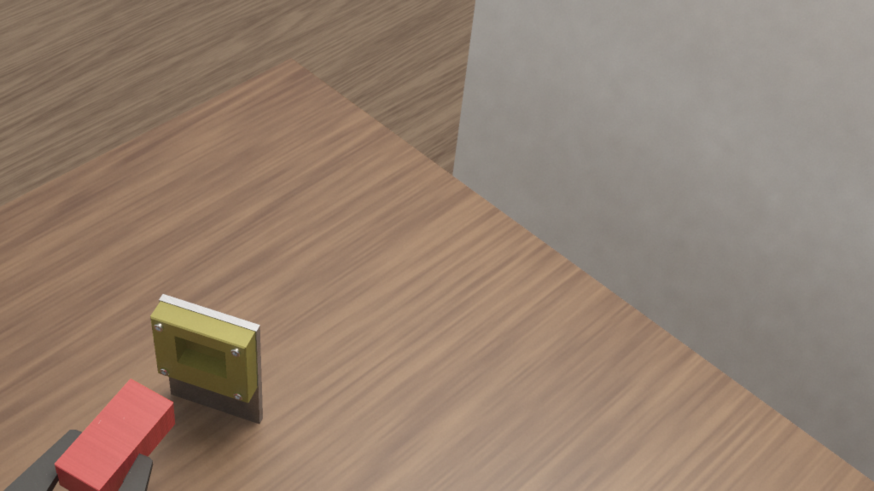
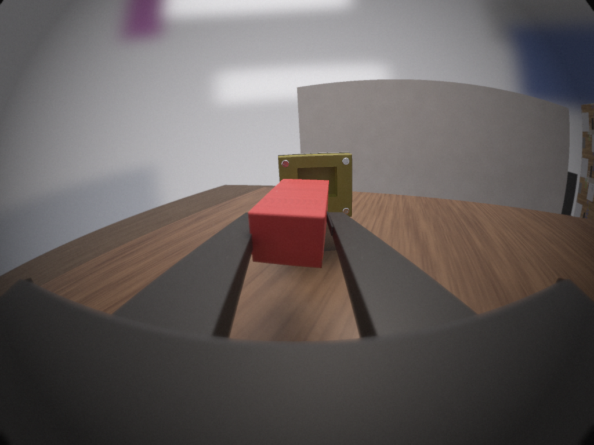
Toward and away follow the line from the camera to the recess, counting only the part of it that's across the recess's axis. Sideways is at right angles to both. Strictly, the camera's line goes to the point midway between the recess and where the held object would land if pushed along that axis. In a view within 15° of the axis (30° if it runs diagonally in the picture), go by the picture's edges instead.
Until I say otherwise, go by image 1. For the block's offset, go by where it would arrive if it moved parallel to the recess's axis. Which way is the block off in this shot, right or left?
It's off to the left.
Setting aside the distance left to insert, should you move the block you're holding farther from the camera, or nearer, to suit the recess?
Nearer
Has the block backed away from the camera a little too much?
Yes
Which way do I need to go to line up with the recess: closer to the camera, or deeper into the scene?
Closer to the camera.
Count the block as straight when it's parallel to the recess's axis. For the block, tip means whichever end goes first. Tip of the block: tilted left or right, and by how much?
Right by 8°
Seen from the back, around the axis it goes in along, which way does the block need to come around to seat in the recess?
Counterclockwise
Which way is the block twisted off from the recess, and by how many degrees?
Clockwise, 3°
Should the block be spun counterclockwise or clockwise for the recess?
Counterclockwise
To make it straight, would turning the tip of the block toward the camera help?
No
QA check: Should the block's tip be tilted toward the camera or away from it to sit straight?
The tip should be tilted 6° away from the camera.
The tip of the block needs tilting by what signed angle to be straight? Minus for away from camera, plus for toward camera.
-6°
